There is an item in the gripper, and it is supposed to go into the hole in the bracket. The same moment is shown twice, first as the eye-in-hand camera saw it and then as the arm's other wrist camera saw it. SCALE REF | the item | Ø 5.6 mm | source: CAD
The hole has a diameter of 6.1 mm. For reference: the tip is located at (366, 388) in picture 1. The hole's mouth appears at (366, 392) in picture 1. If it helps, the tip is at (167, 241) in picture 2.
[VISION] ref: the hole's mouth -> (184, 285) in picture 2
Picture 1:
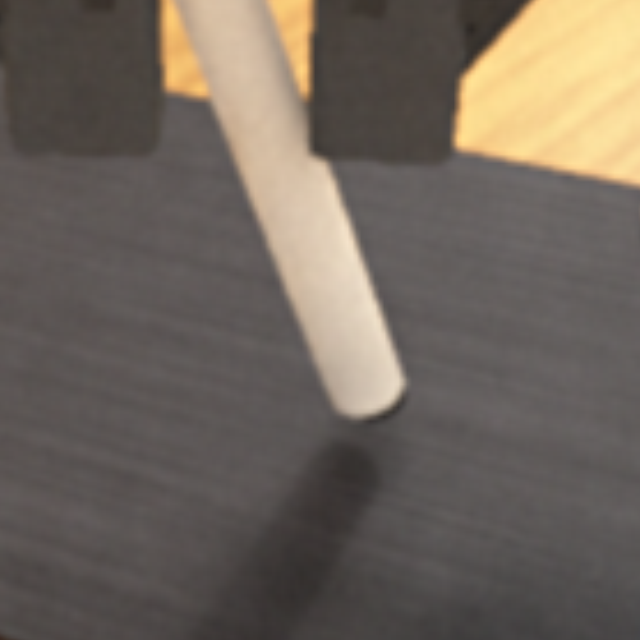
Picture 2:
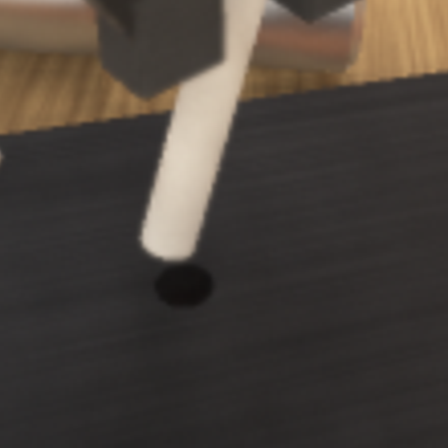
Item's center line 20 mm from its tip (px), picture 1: (288, 180)
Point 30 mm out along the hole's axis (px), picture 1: (366, 64)
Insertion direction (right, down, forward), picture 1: [0.03, 0.82, 0.57]
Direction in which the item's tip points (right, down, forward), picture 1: [0.29, 0.79, 0.53]
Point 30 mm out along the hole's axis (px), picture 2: (188, 41)
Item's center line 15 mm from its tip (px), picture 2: (202, 117)
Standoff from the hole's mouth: 3.6 mm
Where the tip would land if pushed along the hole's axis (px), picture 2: (167, 266)
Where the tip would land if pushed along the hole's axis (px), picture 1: (366, 422)

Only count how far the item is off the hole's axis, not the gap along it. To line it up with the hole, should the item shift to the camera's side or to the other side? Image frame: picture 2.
the camera's side

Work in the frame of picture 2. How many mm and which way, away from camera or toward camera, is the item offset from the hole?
2.7 mm away from the camera.

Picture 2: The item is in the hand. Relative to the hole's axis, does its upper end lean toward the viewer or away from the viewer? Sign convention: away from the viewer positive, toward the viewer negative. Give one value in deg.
8.4

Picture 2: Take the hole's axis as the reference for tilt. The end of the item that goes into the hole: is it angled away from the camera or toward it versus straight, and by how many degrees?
Toward the camera, 8.4°

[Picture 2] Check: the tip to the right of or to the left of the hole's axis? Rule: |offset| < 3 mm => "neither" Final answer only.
neither

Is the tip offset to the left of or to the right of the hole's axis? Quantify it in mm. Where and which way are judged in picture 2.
1.7 mm left

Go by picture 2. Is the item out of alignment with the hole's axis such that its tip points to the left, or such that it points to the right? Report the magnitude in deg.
12.5° left

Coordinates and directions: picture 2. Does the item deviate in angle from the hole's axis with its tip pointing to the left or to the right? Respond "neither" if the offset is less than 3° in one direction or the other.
Left
